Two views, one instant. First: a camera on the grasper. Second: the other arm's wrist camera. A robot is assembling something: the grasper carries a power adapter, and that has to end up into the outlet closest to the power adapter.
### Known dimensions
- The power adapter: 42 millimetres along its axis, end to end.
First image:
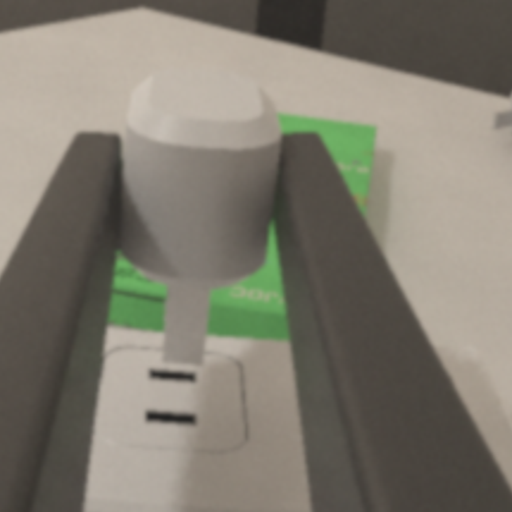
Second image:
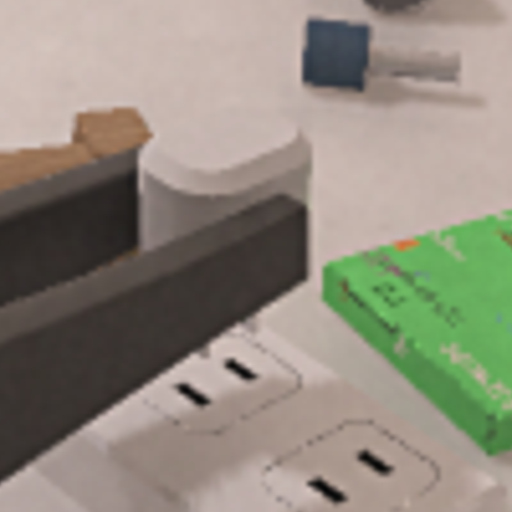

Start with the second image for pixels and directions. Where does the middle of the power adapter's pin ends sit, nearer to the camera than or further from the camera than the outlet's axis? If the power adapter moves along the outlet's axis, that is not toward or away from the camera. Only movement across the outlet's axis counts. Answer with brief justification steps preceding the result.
The second image: tip at (220, 339), outlet at (216, 382)
The first image: tip at (182, 342), outlet at (171, 396)
Let g be the gap along the axis, d the offset away from the second image's camera, and s the offset to the right in the second image
s ≈ 0.5 mm
In the second image it looks 8.1 mm out along the axis: 0.8 g + 0.6 d = 8.1
In the first image it looks 1.0 mm across the axis (right is positive): -0.74 d + 0.68 s = 1.0
Solving: g = 10.8 mm, d = -0.9 mm
Answer: nearer
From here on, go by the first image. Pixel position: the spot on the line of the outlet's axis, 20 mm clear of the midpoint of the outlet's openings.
(181, 290)
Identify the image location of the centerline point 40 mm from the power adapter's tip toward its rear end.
(204, 105)
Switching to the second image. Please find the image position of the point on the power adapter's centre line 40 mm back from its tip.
(227, 146)
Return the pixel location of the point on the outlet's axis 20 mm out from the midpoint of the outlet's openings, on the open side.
(219, 296)
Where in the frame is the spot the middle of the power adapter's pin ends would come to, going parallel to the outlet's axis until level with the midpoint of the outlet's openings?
(219, 385)
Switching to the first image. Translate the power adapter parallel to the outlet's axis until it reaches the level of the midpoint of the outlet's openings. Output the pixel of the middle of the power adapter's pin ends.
(177, 397)
